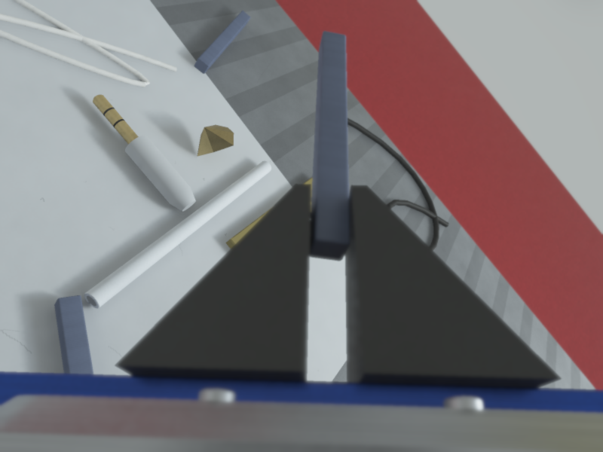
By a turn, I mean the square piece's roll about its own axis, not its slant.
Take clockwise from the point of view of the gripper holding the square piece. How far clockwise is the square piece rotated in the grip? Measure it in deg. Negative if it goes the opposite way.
+10
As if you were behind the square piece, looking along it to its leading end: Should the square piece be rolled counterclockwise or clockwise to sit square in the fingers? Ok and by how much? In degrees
counterclockwise, 10°
